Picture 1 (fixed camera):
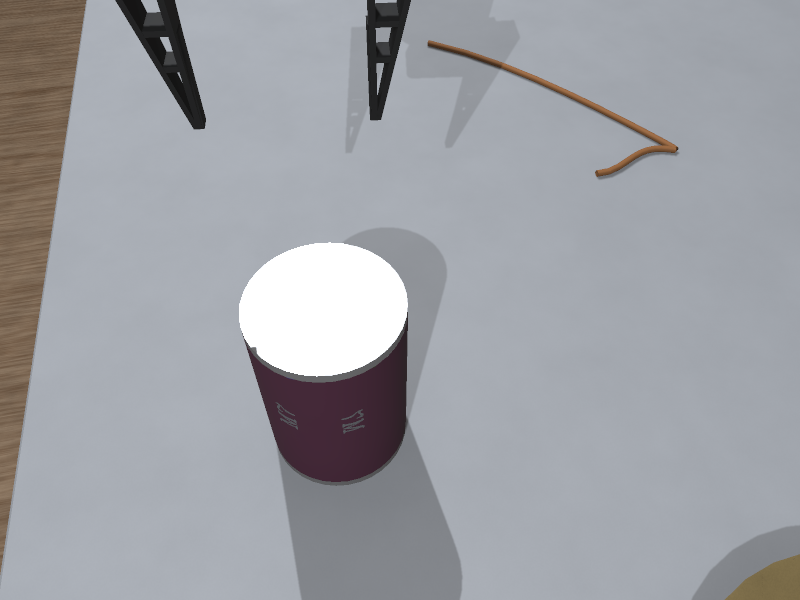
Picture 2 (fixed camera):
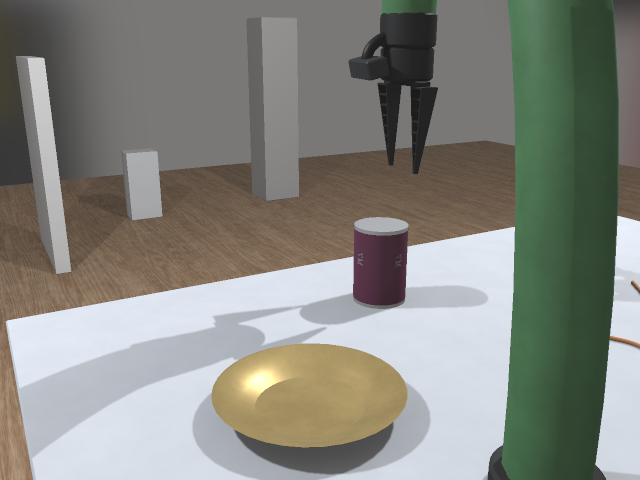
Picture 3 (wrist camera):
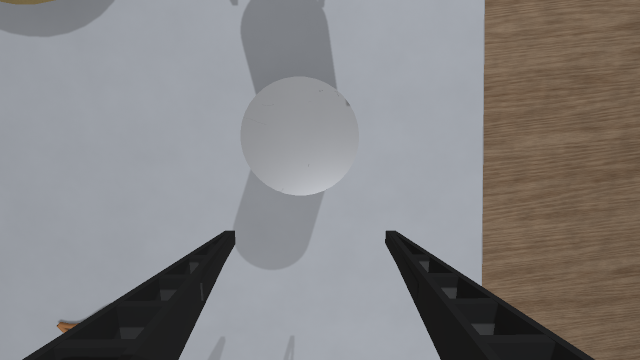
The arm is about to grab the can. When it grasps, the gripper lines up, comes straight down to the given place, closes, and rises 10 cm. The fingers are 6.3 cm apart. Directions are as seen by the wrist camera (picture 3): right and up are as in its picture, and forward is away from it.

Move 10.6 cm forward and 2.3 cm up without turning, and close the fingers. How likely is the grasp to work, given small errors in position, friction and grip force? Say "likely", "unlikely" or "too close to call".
unlikely

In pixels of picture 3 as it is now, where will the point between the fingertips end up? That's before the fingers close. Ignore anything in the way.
[315, 181]
